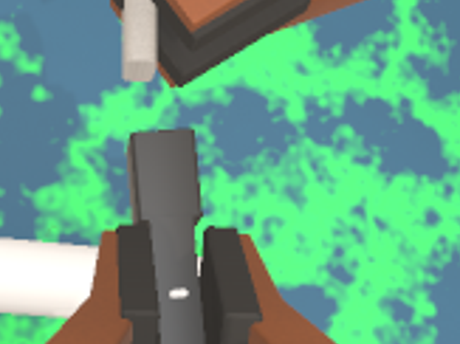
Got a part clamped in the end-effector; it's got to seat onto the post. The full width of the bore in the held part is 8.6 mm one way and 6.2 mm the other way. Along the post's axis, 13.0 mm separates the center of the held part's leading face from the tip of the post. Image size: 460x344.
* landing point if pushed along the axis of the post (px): (159, 72)
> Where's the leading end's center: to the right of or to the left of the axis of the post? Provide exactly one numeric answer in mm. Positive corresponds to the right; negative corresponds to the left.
3.6
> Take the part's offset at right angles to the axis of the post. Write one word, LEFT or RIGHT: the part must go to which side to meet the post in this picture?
LEFT
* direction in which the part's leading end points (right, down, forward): [-0.08, -0.99, 0.11]
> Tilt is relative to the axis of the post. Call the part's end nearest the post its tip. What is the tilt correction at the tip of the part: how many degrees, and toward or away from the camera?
8° away from the camera
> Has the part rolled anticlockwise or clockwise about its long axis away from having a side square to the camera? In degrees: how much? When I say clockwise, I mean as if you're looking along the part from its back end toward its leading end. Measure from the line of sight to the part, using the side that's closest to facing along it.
clockwise, 6°
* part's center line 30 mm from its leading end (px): (174, 310)
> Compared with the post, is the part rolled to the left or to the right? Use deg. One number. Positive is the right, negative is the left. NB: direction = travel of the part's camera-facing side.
-3
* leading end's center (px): (159, 140)
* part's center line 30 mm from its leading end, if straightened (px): (157, 306)
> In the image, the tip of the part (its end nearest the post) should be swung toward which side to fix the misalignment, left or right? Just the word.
right
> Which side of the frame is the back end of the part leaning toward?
Right
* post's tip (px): (139, 71)
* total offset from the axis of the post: 3.7 mm
